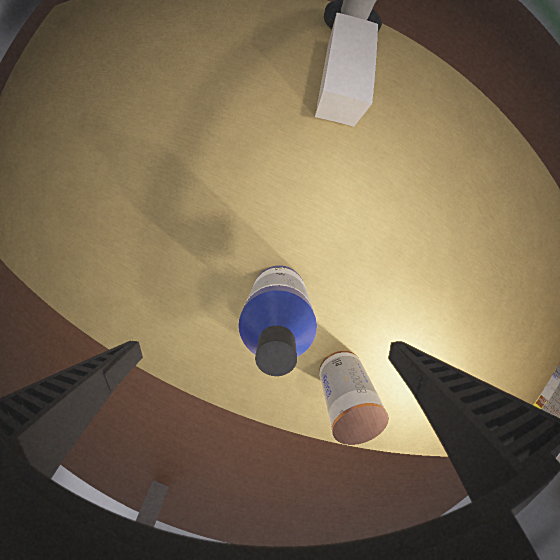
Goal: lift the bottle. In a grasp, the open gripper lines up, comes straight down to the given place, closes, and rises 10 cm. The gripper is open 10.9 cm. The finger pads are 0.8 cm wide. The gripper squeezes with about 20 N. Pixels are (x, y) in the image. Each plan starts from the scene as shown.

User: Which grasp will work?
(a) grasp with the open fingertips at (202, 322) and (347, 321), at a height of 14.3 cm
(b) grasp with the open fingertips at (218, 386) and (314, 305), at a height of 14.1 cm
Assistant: (b)

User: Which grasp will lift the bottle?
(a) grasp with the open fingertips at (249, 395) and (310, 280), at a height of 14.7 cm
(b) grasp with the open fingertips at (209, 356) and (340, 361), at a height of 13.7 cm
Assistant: (a)

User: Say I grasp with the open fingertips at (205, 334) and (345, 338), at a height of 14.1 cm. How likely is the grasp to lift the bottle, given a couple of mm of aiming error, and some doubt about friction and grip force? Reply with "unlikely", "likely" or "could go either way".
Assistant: likely

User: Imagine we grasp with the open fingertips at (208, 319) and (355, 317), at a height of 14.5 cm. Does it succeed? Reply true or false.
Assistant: false

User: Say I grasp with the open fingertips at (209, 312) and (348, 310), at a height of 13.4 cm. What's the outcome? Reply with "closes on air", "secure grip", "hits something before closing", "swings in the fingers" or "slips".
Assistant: slips

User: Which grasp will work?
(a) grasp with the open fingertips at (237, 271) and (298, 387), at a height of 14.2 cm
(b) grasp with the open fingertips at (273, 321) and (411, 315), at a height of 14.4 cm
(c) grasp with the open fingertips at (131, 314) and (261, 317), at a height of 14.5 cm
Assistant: (a)

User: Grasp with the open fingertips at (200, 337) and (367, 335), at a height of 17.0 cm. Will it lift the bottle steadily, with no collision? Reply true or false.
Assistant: false
